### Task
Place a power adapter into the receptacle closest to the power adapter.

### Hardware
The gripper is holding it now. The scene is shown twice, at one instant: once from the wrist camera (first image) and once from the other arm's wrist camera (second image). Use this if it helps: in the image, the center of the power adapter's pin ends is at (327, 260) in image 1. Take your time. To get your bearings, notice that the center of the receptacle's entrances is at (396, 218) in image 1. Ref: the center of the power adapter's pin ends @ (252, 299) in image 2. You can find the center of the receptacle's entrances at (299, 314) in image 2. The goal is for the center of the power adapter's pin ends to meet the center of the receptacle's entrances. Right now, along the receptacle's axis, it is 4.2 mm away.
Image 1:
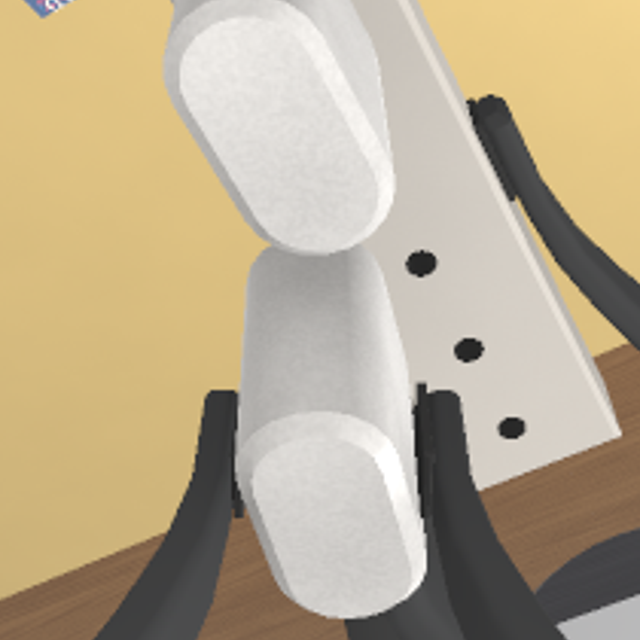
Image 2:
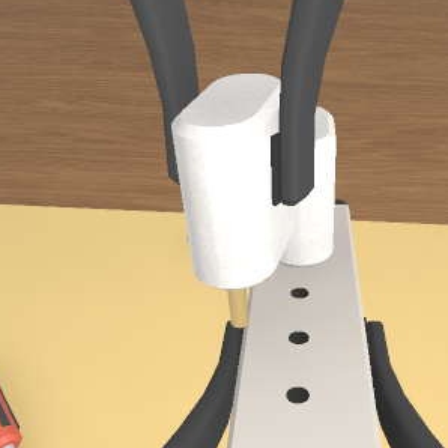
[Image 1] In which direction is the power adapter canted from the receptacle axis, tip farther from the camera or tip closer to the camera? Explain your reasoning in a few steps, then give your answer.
If it were straight, the power adapter would be seen about 33° from end-on
It's seen about 37° from end-on
Its tail end leans 37 - 33 = 4° farther from the camera, so its tip points closer to the camera
=> Closer
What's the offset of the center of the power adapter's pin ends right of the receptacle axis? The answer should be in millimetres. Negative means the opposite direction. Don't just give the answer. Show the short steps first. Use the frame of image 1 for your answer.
Tip at (327, 260), receptacle at (396, 218)
Gap along the axis ≈ 4.2 mm
Pushed straight in, it lands at (326, 245)
Its miss has a component of 71.9 px left
Scale that way ≈ 6.37 px/mm
Offset = 71.9 / 6.37 = 11.3 mm
=> -11.3
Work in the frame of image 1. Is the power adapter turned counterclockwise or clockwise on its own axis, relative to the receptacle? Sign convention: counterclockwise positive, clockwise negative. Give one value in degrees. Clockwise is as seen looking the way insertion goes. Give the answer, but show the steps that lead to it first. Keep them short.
Across its tip, its midline runs from (314, 262) to (340, 257)
Matched to the receptacle, that would run from (315, 265) to (339, 255)
So it's rolled about 13° clockwise
=> -13
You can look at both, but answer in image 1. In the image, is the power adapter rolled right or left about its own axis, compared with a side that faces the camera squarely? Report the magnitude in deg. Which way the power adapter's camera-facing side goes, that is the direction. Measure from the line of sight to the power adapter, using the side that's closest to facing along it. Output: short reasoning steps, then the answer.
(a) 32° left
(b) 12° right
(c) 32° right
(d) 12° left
Across its tip, its midline runs from (314, 262) to (340, 257)
Square to the camera, that would run from (314, 260) to (341, 259)
So it's rolled about 12° left
=> d
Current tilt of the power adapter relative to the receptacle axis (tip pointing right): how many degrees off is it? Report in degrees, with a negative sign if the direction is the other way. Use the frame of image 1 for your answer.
+1
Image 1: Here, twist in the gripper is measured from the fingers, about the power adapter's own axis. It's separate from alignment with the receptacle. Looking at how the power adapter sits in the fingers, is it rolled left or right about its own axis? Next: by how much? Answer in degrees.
14° left
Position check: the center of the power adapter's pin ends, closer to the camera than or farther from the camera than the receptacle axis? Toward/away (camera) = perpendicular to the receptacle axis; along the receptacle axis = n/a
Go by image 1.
Farther
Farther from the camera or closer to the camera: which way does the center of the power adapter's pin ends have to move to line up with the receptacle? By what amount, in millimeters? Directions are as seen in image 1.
3.9 mm closer
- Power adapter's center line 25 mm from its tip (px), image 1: (330, 370)
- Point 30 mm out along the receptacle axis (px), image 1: (412, 334)
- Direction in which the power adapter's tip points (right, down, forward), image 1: [-0.04, -0.54, 0.84]
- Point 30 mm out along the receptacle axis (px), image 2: (299, 209)
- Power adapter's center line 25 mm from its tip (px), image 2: (244, 214)
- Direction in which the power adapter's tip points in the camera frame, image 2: [0.04, 0.86, 0.51]
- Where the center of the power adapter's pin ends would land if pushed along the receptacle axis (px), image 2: (252, 312)
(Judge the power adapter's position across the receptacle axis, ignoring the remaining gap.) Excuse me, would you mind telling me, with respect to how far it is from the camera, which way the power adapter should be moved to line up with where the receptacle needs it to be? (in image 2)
Nearer the camera
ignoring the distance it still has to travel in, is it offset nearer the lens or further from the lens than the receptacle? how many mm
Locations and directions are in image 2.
further from the lens, 1.2 mm
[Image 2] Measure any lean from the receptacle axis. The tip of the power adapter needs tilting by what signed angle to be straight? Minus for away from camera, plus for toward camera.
+3°
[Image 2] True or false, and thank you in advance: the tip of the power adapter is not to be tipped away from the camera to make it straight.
True
